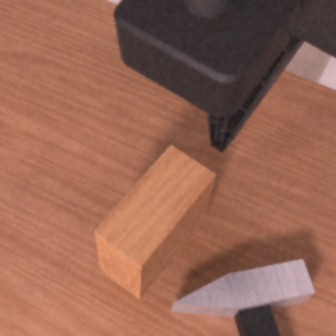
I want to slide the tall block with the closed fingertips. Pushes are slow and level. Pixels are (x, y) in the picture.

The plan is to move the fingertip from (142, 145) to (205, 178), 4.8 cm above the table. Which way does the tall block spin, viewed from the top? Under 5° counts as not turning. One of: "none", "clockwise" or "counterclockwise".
clockwise
